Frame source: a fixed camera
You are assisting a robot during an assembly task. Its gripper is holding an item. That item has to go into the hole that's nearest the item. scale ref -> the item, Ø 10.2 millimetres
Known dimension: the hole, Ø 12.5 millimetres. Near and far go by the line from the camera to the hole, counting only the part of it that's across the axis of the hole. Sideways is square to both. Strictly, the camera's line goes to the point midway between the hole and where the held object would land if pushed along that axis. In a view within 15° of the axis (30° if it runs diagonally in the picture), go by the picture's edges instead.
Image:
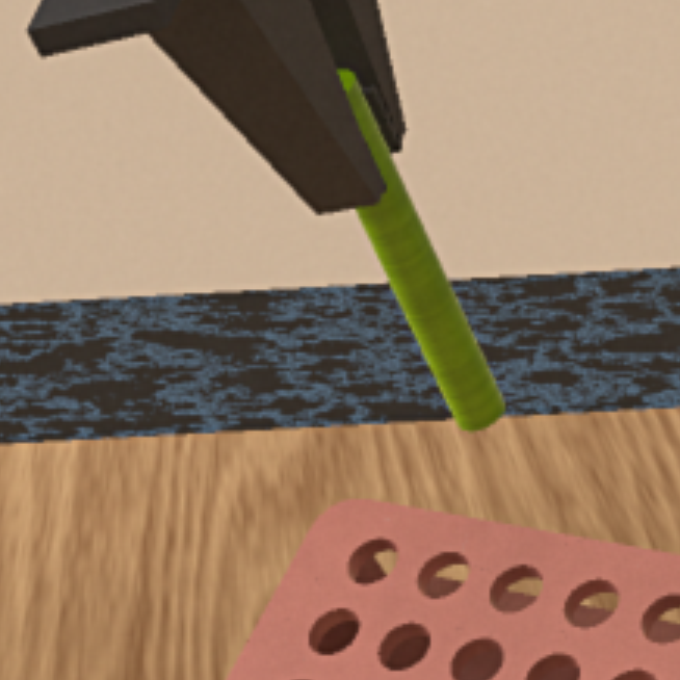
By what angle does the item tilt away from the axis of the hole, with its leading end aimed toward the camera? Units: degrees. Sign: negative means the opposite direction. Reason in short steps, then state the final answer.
If it were straight, the item would be seen about 46° from end-on
It's seen about 55° from end-on
Its back end leans 55 - 46 = 9° away from the camera, so its leading end points toward the camera
So: +9

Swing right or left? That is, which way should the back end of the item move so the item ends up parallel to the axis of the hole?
Left

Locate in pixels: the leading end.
(481, 413)

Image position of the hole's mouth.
(591, 603)

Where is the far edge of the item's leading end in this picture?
(473, 400)

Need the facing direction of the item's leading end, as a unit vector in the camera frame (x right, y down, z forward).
[0.40, 0.63, 0.67]

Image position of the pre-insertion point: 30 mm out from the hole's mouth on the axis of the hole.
(541, 520)

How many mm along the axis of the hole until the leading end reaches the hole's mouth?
63.7 mm

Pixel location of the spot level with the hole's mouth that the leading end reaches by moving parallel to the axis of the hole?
(592, 597)

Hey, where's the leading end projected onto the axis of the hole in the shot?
(480, 420)

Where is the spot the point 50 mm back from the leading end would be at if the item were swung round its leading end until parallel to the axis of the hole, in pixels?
(380, 246)
